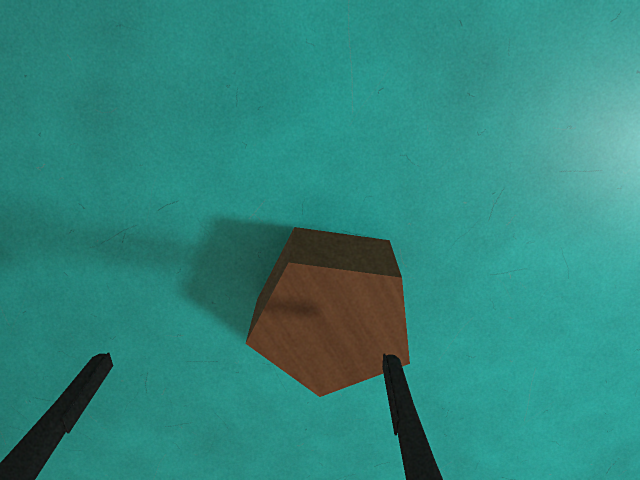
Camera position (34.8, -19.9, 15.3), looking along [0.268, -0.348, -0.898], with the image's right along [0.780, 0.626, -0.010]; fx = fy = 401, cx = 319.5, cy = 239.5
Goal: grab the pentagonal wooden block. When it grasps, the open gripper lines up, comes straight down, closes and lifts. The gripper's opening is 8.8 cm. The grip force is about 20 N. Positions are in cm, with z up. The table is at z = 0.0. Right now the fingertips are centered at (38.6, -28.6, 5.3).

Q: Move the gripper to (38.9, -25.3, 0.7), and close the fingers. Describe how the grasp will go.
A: It slips out as the fingers close.

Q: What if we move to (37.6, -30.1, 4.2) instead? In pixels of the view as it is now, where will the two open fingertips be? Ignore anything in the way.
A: (82, 348) and (328, 349)

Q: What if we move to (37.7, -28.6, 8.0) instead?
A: (30, 416) and (371, 418)

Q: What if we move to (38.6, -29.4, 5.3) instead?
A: (101, 373) and (366, 374)

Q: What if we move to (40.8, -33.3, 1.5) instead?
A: (149, 384) and (337, 385)
